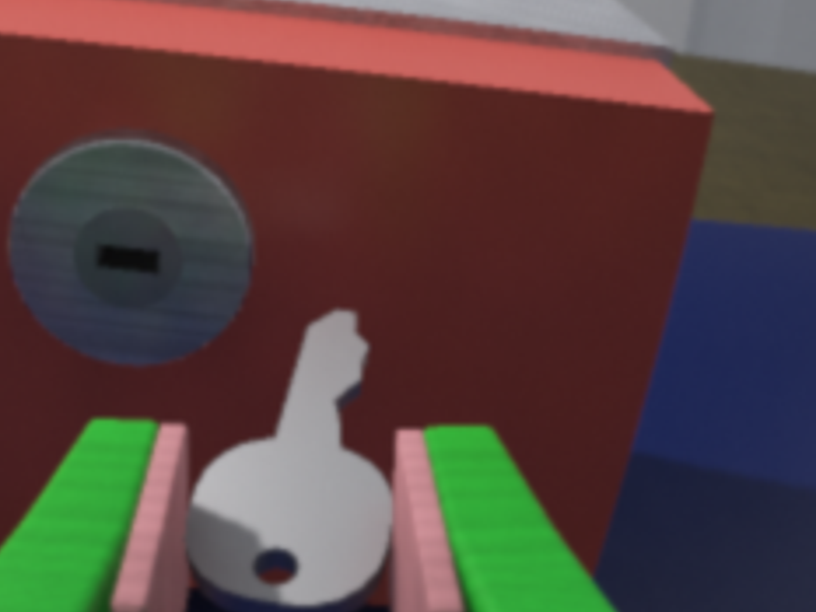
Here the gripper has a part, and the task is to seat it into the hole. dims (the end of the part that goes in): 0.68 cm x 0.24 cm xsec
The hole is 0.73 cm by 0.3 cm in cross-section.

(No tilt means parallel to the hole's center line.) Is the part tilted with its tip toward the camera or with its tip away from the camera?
It's tilted 19° with its tip toward the camera.
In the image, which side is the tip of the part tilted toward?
Right
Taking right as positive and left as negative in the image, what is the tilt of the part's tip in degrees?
9°
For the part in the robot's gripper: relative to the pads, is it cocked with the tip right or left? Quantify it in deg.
11° right
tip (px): (345, 319)
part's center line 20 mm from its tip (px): (307, 462)
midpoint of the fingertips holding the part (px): (290, 508)
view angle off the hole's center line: 26°
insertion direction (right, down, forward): [0.01, -0.29, 0.96]
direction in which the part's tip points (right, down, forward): [0.21, -0.55, 0.81]
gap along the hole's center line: 10 mm
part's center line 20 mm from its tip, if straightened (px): (352, 418)
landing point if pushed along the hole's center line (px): (342, 278)
